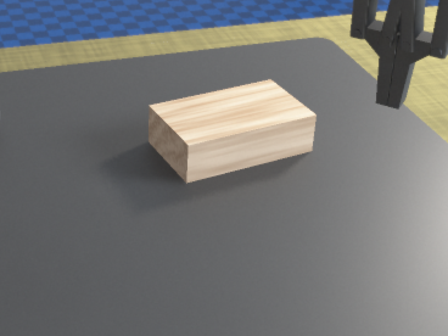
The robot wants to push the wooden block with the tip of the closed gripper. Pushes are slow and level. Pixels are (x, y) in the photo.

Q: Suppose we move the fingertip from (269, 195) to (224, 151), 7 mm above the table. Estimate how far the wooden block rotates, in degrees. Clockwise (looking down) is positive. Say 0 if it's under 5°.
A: 18
